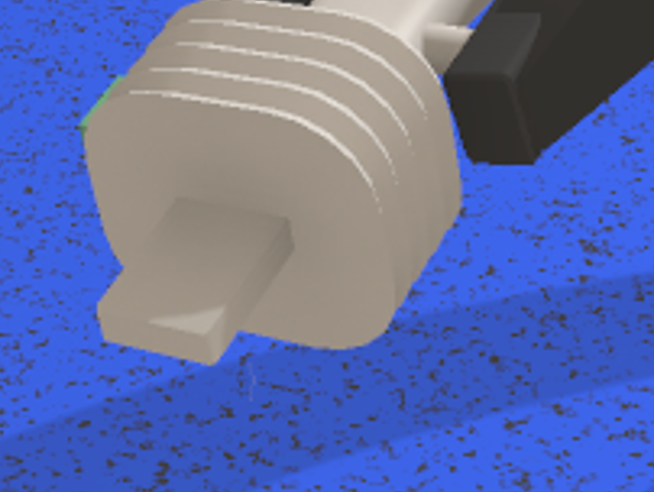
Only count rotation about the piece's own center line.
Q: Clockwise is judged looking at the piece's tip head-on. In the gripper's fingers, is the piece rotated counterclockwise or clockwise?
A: clockwise

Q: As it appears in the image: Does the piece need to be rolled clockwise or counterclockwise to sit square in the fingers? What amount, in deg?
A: counterclockwise, 8°

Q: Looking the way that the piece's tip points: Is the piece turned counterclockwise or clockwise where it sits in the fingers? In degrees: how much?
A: counterclockwise, 8°

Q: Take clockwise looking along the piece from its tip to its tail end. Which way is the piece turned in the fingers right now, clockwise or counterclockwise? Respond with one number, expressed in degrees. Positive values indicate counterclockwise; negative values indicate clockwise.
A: -8
